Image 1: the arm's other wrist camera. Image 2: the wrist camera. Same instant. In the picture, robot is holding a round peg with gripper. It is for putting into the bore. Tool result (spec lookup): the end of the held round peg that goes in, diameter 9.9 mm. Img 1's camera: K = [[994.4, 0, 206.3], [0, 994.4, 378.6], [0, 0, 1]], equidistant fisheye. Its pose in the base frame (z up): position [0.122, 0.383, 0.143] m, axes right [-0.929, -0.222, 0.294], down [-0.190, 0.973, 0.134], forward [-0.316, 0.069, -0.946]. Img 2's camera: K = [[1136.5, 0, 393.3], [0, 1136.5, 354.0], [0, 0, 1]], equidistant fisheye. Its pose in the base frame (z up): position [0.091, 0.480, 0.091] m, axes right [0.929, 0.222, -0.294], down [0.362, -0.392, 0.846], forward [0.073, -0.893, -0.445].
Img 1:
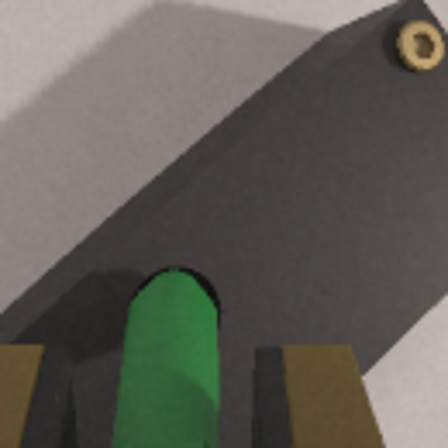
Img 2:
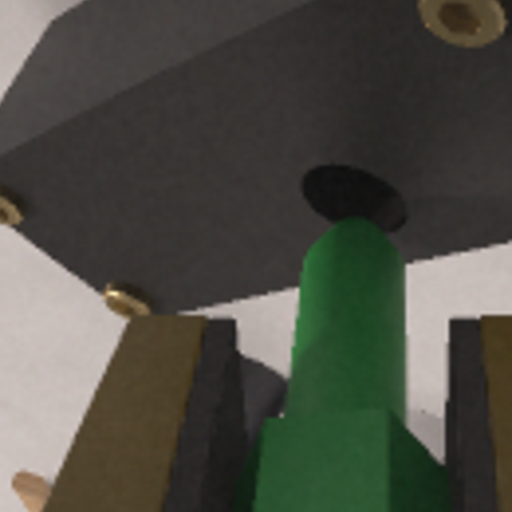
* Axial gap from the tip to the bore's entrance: 3.1 mm
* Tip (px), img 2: (355, 243)

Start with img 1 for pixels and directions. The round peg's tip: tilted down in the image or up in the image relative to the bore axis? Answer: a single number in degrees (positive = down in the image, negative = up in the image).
-30.3

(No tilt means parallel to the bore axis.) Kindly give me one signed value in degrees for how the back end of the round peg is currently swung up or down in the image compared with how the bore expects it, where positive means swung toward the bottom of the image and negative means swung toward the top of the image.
+30.3°
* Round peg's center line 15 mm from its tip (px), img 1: (170, 366)
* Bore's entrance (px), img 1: (176, 313)

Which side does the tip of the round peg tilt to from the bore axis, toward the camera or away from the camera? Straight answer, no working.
Away
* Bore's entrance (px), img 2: (354, 200)
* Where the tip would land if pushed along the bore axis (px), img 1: (167, 291)
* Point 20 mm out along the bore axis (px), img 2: (286, 371)
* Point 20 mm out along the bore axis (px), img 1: (229, 328)
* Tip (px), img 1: (174, 292)
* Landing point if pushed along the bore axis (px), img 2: (365, 218)

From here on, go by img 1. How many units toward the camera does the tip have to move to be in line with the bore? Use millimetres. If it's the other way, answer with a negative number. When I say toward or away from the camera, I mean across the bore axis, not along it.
-1.7
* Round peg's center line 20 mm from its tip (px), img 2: (349, 358)
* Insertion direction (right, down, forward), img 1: [-0.29, -0.13, 0.95]

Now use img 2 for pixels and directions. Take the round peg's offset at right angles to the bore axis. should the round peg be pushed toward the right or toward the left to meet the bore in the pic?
toward the left

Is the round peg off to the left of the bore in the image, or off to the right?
It's off to the right.

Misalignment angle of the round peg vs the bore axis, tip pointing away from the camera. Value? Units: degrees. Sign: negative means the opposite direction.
+30.7
